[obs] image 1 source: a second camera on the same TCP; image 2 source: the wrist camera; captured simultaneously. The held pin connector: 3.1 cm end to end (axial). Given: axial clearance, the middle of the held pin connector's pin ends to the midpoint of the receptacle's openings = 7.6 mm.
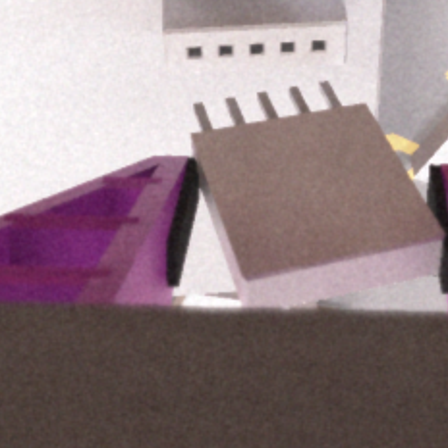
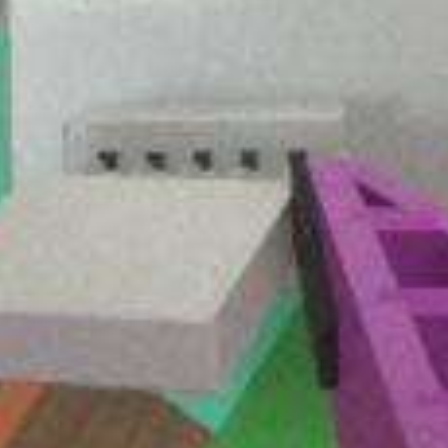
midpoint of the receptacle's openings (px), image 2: (202, 161)
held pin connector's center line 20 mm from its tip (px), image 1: (312, 203)
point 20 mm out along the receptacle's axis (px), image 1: (269, 179)
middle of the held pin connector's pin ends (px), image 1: (261, 95)
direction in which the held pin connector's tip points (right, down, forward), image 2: [0.28, -0.11, 0.95]
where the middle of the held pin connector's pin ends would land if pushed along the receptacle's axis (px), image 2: (202, 161)
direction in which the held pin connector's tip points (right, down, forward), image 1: [-0.31, -0.54, 0.78]
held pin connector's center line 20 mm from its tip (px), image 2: (111, 275)
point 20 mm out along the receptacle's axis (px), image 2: (179, 195)
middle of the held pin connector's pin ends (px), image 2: (194, 173)
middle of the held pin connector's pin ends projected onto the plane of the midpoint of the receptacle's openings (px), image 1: (257, 49)
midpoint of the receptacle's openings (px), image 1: (257, 49)
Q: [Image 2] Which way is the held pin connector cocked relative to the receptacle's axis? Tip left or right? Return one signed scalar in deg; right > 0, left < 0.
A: 10
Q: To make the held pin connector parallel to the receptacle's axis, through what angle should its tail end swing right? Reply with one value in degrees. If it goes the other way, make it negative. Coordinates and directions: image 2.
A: 10
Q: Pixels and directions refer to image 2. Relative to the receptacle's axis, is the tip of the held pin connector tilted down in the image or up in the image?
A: up
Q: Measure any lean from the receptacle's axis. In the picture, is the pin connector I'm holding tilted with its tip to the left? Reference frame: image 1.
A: Yes
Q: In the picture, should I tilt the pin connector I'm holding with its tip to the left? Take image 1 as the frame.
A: No
